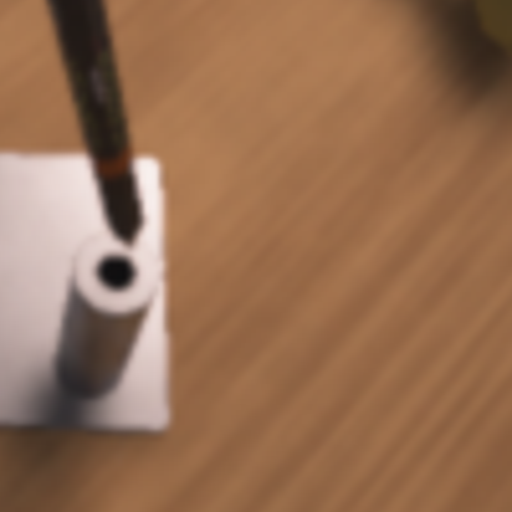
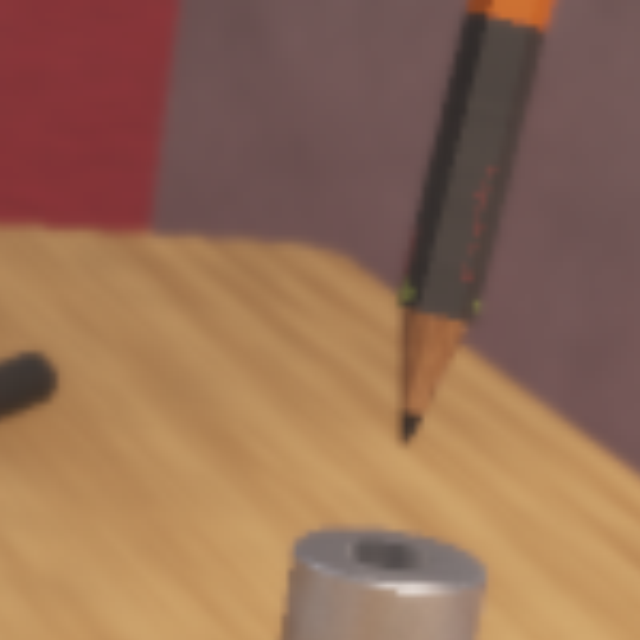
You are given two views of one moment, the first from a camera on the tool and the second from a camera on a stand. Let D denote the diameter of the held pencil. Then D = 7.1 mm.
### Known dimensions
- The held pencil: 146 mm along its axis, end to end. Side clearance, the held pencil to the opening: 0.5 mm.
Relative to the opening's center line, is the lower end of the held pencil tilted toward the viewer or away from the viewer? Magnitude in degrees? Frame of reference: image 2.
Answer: 11° toward
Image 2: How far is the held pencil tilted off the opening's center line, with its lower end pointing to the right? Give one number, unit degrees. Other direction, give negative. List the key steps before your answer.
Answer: Lower end at (404, 444)
30 mm back along its center line: (485, 103)
If it were straight, that would be at (455, 102)
The difference has a component of 30.3 px to the right
At about 11.82 px/mm, that's 30.3 / 11.82 = 2.6 mm
Its top leans asin(2.6 / 30) = 5° that way, so its lower end points to the left
Final answer: -5
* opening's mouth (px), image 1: (116, 271)
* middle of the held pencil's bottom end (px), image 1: (131, 248)
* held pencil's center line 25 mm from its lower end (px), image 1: (118, 191)
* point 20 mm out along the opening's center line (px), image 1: (128, 230)
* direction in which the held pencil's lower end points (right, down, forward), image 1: [0.20, 0.44, 0.88]
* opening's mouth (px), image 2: (390, 556)
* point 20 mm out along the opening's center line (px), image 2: (424, 335)
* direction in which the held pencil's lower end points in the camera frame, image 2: [-0.23, 0.97, 0.08]
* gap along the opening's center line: 10.6 mm
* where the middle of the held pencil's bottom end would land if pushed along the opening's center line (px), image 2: (386, 561)
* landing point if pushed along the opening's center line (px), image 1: (125, 269)
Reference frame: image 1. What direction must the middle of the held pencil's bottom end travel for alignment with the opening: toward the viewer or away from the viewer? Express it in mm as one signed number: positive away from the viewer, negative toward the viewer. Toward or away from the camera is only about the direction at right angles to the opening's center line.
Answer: -0.9
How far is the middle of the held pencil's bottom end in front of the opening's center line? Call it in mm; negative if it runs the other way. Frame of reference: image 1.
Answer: -0.9
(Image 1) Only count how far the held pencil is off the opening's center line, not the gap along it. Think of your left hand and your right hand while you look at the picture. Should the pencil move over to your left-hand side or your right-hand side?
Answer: It should move over to the left-hand side.
